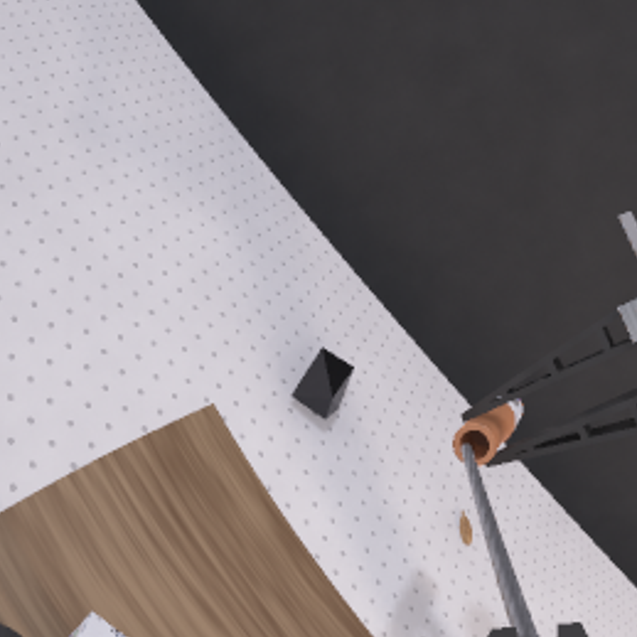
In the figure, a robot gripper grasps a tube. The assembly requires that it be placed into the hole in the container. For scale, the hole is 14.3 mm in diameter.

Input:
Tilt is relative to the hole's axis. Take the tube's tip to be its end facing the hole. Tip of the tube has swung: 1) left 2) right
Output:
1
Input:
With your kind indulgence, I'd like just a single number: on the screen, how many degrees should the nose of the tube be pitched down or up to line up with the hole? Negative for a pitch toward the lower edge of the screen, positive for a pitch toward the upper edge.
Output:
-2.0°
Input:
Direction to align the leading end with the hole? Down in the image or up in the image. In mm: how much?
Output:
down, 4.7 mm
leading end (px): x=466, y=449
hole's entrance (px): x=474, y=445
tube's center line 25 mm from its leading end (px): x=471, y=465
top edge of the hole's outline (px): x=473, y=430
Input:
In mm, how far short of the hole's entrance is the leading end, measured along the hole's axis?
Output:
Hard to tell from this far: probably 22 to 50 mm. A closer look would settle it.
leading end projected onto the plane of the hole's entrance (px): x=477, y=435
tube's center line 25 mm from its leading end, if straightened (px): x=454, y=463
